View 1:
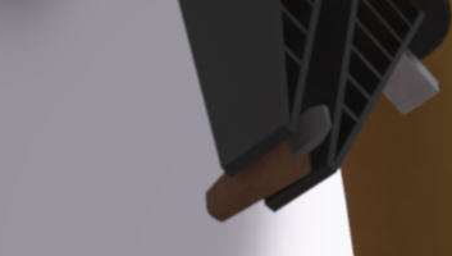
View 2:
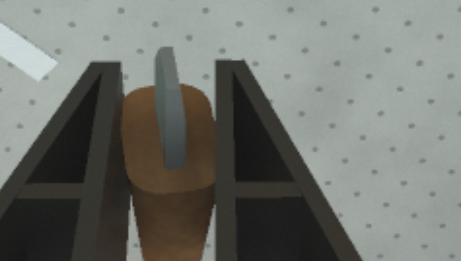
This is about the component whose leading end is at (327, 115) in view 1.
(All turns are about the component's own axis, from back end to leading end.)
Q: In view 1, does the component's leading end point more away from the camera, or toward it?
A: Toward

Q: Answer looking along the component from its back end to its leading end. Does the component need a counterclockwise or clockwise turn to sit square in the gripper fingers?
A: Counterclockwise

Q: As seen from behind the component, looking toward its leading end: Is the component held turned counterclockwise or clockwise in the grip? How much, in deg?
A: Clockwise, 9°

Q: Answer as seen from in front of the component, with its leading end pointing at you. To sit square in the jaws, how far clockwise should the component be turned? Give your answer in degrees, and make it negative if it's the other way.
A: 9

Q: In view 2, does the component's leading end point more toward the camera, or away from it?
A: Toward
